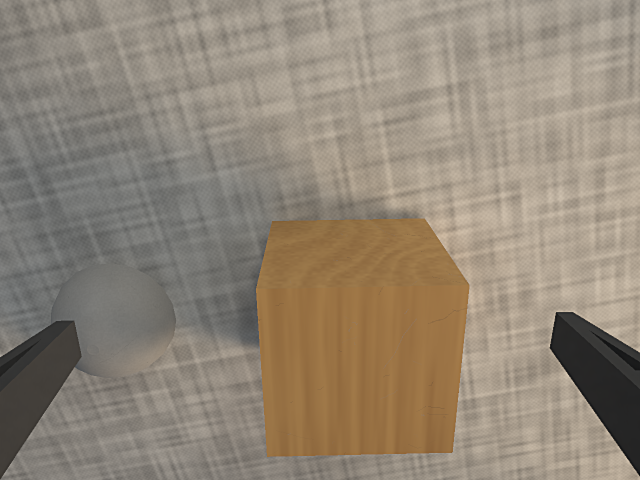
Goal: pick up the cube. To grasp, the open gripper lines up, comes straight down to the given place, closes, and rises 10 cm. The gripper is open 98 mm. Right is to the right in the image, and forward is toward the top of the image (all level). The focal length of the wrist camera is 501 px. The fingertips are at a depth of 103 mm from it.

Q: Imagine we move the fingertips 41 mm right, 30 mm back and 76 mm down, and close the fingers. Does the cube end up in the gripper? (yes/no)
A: no
